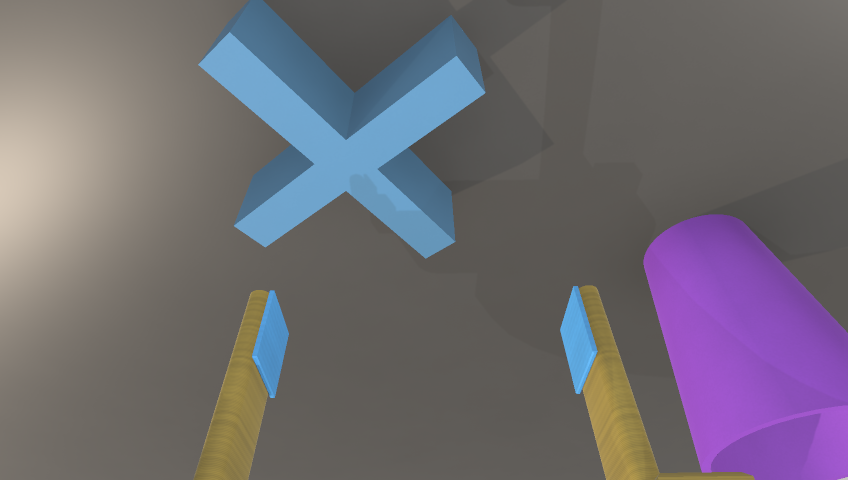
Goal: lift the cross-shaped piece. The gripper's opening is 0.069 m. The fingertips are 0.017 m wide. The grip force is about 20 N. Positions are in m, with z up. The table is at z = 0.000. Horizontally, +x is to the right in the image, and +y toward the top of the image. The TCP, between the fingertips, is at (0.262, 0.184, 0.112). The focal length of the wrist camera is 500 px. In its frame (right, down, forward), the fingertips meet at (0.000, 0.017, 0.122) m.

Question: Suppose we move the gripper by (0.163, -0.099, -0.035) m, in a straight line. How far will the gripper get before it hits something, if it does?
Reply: About 0.106 m

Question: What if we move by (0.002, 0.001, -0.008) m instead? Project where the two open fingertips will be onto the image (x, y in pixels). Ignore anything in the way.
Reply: (296, 285) and (569, 281)

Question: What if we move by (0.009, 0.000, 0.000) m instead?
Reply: (320, 312) and (604, 308)
